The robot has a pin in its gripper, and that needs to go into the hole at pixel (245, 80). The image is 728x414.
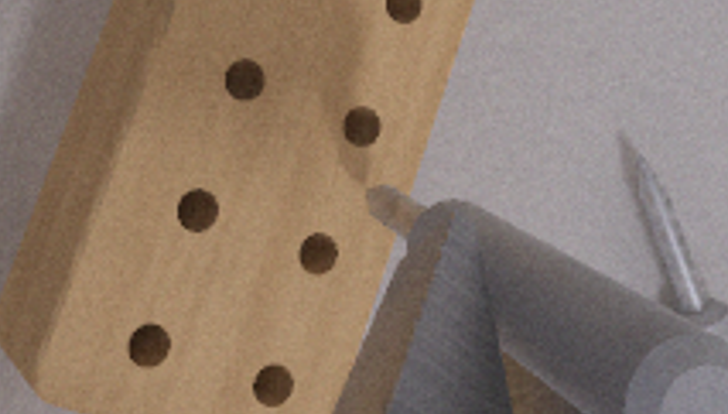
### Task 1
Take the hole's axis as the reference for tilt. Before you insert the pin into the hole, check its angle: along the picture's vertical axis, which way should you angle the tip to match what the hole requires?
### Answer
Down

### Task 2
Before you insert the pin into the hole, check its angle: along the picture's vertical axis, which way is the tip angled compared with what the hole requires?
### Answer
Up

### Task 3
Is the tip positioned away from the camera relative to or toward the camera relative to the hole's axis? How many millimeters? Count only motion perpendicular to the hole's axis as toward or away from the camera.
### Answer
20.2 mm away

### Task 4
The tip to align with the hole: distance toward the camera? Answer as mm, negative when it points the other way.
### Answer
20.2

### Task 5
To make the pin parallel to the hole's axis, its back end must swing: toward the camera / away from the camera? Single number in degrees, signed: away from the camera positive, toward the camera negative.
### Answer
5.3

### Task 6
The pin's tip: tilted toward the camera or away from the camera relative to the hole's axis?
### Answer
Away

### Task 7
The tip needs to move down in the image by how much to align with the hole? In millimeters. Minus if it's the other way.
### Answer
-13.2

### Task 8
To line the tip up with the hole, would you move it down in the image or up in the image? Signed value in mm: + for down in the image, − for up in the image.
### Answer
-13.2
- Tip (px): [367, 191]
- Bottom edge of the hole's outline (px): [242, 101]
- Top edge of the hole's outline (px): [248, 59]
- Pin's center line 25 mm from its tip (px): [428, 232]
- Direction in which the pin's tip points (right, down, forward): [-0.25, -0.06, 0.97]
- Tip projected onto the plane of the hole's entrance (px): [363, 191]
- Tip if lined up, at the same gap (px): [247, 80]
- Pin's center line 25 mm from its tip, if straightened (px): [449, 209]
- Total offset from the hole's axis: 24.1 mm
